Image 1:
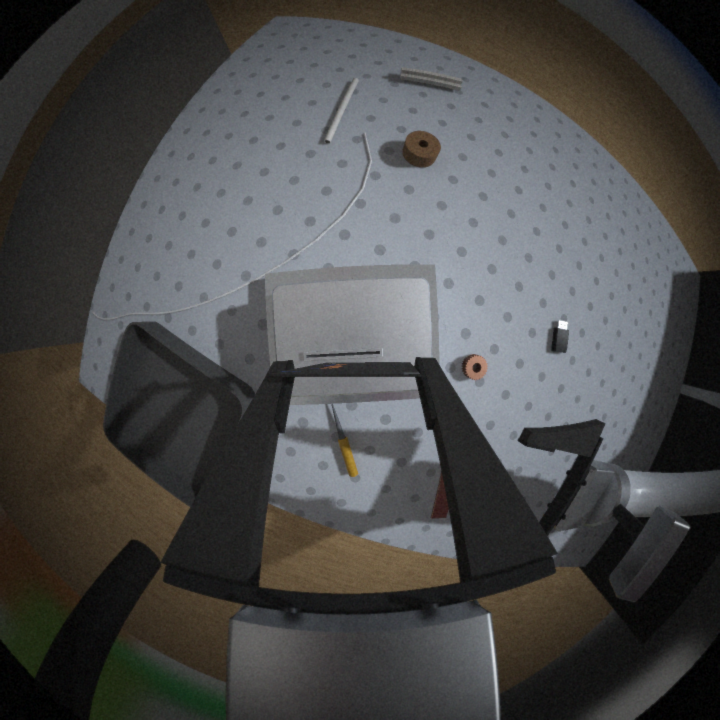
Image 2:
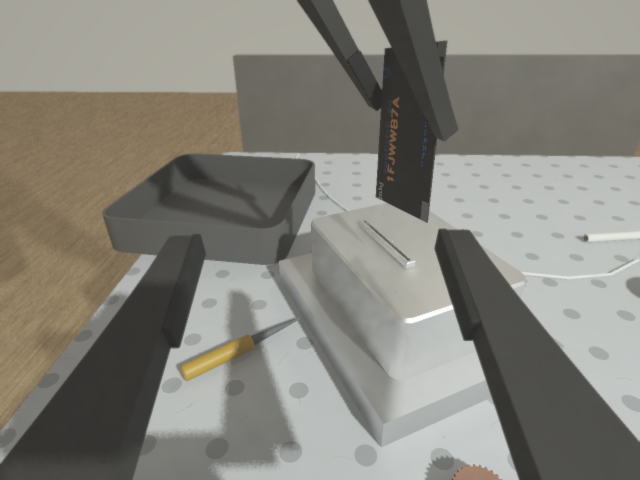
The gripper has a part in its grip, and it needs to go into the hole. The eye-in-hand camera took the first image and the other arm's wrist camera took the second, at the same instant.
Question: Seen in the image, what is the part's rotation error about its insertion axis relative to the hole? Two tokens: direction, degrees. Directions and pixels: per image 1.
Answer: clockwise 2
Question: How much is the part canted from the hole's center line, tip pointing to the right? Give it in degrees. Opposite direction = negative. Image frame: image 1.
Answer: +9
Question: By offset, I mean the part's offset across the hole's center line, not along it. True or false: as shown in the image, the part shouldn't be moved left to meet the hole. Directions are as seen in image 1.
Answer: False
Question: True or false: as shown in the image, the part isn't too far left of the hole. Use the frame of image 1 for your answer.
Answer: True
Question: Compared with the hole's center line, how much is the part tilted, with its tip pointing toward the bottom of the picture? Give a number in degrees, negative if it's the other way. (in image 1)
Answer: +5
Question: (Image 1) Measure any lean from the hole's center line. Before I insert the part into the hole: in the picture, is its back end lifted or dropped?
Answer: Lifted
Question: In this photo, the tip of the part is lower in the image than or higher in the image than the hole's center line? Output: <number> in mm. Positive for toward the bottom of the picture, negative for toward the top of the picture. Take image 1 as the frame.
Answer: +2.2
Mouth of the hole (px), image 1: [342, 354]
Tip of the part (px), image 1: [367, 362]
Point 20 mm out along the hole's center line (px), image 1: [341, 357]
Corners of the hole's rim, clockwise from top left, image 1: [306, 355], [379, 351], [379, 353], [306, 357]
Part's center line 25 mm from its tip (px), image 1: [362, 365]
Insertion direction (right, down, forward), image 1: [-0.01, -0.13, 0.99]
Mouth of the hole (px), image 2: [384, 238]
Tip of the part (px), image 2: [399, 208]
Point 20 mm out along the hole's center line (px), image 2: [386, 211]
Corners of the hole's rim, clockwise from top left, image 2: [362, 221], [365, 220], [410, 259], [407, 260]
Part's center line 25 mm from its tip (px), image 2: [402, 165]
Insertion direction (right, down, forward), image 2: [0.01, 0.87, 0.50]
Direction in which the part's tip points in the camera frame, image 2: [-0.02, 0.94, 0.34]
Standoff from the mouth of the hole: 29.9 mm
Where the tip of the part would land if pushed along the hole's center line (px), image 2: [395, 252]
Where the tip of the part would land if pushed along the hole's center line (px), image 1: [365, 357]
